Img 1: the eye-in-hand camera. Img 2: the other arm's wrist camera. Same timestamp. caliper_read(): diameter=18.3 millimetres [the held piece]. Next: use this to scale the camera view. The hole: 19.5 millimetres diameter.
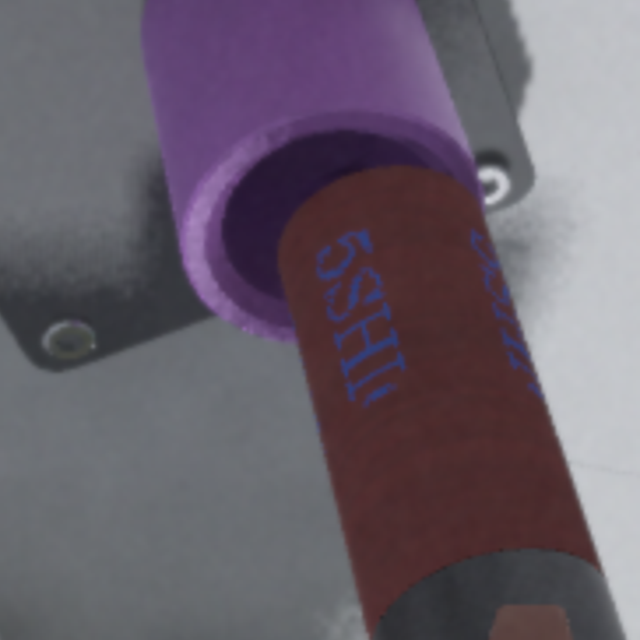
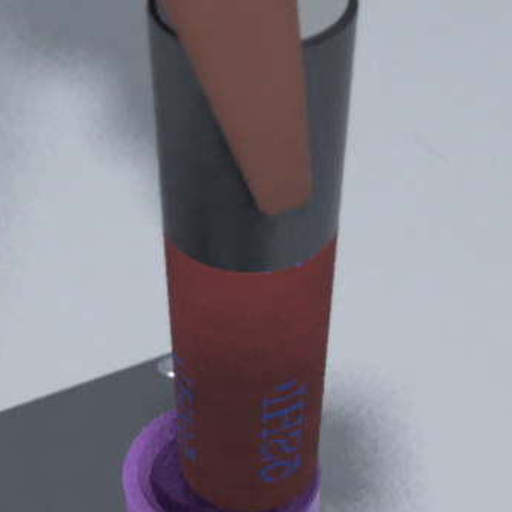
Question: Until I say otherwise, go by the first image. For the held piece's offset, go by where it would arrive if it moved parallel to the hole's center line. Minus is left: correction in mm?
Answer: -4 mm
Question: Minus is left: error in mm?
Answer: 4 mm
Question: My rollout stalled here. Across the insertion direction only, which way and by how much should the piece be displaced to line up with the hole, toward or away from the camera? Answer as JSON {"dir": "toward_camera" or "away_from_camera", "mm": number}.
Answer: {"dir": "toward_camera", "mm": 1}
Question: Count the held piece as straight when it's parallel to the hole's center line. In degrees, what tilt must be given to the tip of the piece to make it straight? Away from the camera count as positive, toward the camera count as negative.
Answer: +5°
